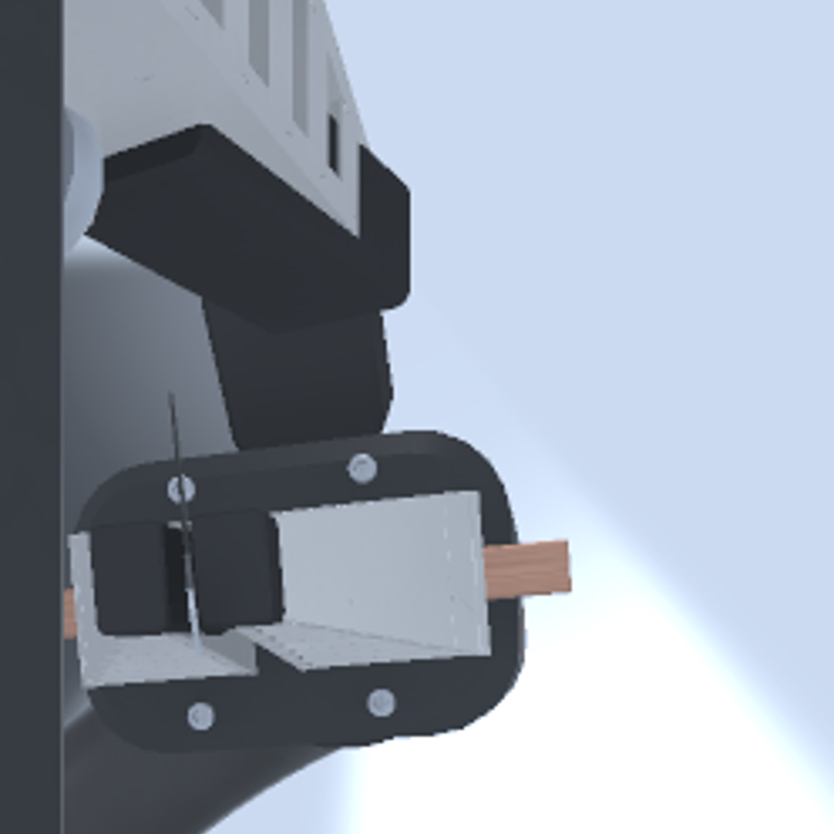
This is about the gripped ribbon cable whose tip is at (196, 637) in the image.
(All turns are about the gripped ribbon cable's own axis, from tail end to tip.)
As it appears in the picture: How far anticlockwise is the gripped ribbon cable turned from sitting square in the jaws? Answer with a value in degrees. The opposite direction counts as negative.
-14
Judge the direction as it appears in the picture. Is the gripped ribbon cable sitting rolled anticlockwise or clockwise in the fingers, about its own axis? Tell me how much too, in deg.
clockwise, 14°
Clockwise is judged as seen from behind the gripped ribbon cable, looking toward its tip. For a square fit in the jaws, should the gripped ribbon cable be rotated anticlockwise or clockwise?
clockwise
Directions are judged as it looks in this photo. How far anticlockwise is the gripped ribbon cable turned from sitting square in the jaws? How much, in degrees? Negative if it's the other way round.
-14
